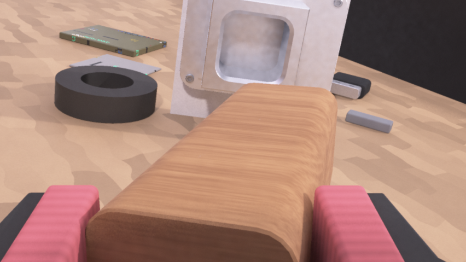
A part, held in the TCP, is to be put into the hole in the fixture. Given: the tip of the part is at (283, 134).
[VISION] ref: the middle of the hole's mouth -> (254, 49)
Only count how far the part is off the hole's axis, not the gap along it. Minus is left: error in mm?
2.4 mm

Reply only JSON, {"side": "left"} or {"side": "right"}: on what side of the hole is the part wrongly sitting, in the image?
{"side": "right"}

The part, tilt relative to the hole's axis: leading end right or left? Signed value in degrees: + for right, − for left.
15.6

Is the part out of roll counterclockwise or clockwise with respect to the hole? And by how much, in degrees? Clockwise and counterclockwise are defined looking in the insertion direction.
7.7° counterclockwise

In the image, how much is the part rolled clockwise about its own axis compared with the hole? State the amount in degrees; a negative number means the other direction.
-7.7

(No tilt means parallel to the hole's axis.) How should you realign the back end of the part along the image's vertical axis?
Tilt it down

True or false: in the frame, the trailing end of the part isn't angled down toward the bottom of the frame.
True

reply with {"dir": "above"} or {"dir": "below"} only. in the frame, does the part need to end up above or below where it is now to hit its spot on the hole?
{"dir": "above"}

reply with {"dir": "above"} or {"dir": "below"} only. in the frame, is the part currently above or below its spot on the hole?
{"dir": "below"}
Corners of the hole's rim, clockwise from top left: (226, 12), (292, 21), (280, 84), (217, 76)
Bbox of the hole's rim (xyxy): [217, 12, 292, 84]
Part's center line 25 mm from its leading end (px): (267, 163)
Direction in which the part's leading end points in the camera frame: [0.25, -0.25, 0.94]

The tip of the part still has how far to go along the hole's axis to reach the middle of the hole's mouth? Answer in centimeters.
Can't tell exactly from nearly end-on: about 7.20 to 9.60 cm. A side view would settle it.
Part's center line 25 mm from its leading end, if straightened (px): (296, 174)
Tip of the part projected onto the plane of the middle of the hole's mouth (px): (259, 55)
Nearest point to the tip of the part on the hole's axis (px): (275, 125)
